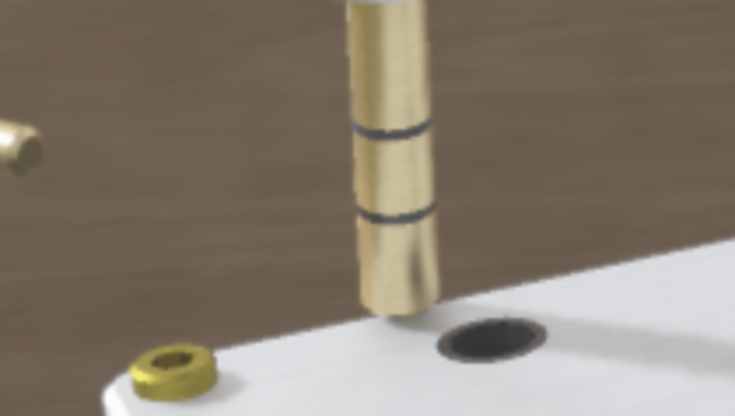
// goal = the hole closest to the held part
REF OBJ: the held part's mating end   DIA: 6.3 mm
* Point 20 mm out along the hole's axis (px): [465, 109]
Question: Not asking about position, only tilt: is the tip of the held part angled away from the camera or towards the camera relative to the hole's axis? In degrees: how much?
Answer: Away, 5 degrees
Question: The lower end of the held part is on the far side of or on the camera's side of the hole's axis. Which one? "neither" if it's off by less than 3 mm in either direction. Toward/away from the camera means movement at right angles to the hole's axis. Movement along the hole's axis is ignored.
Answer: Far side
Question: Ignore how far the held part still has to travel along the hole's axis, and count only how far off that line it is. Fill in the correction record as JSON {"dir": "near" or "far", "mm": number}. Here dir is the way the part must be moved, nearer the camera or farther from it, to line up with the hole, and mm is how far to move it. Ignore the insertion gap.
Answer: {"dir": "near", "mm": 8.5}
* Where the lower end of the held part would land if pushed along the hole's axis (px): [401, 311]
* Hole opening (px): [492, 340]
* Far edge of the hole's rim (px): [489, 323]
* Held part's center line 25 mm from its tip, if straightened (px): [367, 21]
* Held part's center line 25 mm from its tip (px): [387, 28]
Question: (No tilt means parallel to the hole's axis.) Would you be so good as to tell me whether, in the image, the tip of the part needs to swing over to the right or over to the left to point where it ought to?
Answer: It needs to swing 4° over to the right.
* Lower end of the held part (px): [400, 307]
